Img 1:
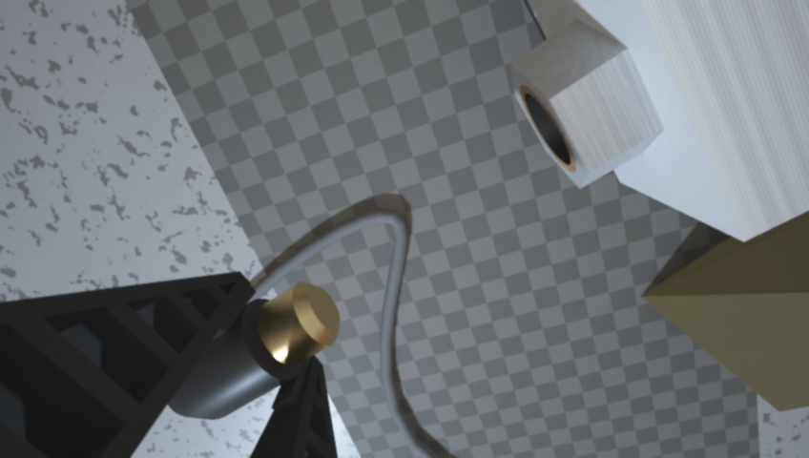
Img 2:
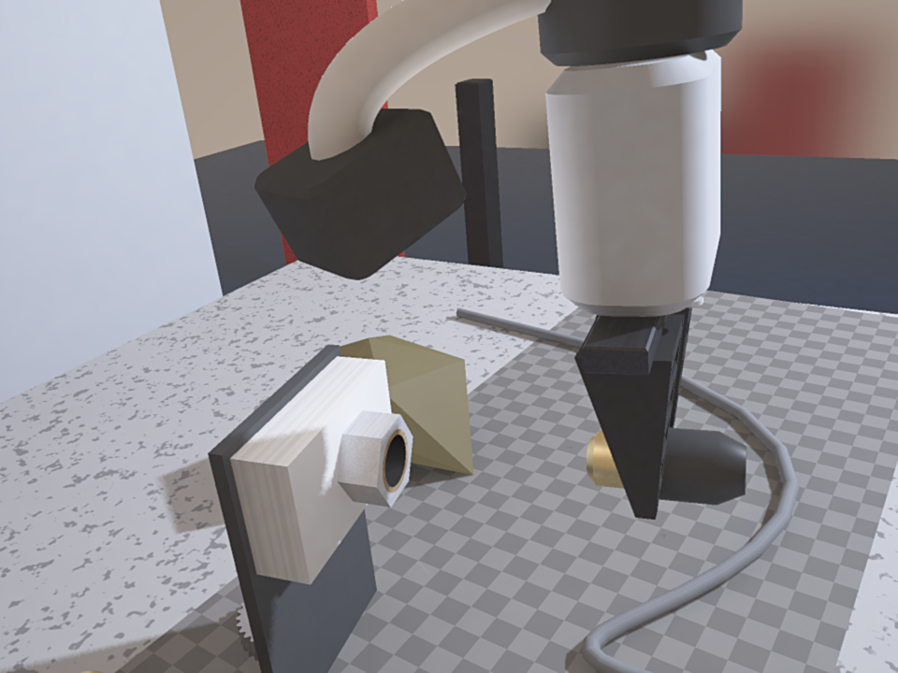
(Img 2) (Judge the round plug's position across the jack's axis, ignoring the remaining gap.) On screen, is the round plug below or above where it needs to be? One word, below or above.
above
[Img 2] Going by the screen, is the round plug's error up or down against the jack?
The error is up on the screen.
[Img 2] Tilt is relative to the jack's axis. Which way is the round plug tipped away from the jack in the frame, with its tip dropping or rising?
dropping
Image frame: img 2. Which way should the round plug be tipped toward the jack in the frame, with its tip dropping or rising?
rising
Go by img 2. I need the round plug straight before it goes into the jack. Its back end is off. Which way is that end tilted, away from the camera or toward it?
Toward the camera.
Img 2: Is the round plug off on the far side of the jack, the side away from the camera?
Yes
